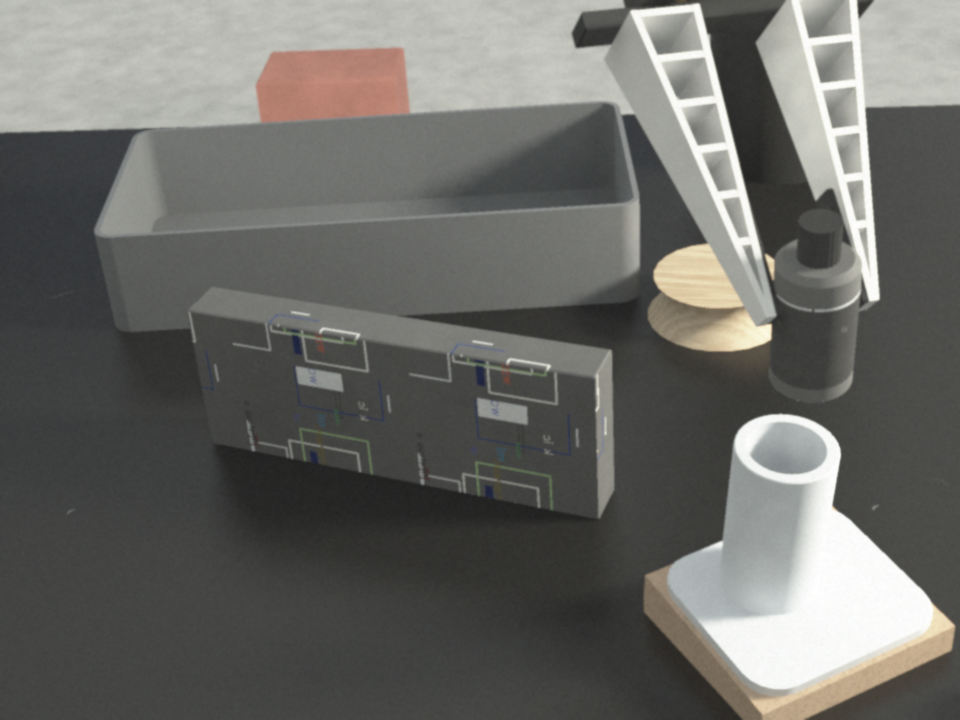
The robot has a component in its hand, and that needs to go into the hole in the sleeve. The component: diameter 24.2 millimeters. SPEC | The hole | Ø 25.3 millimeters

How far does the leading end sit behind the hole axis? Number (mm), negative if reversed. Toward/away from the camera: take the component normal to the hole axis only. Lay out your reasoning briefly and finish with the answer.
Leading end at (810, 380), hole at (786, 447)
Gap along the axis ≈ 32.9 mm
Pushed straight in, it lands at (797, 463)
Its miss has a component of 13.7 px toward the viewer
Scale that way ≈ 2.09 px/mm
Offset = 13.7 / 2.09 = 6.6 mm
Final answer: -6.6

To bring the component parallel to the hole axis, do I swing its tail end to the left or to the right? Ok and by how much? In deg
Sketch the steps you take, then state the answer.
Leading end at (810, 380)
50 mm back along its center line: (819, 242)
If it were straight, that would be at (830, 240)
The difference has a component of 11.1 px to the left
At about 3.69 px/mm, that's 11.1 / 3.69 = 3.0 mm
Its tail end leans asin(3.0 / 50) = 3° that way, so its leading end points to the right
Final answer: 3 deg right

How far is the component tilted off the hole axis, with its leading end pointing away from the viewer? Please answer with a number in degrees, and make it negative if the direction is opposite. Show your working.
Leading end at (810, 380)
50 mm back along its center line: (819, 242)
If it were straight, that would be at (830, 240)
The difference has a component of 3.5 px toward the viewer
At about 1.97 px/mm, that's 3.5 / 1.97 = 1.8 mm
Its tail end leans asin(1.8 / 50) = 2° that way, so its leading end points away from the viewer
Final answer: 2

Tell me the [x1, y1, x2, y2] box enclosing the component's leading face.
[775, 359, 844, 402]

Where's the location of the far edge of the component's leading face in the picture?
(812, 359)

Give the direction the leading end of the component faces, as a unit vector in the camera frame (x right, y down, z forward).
[0.09, 0.77, 0.63]
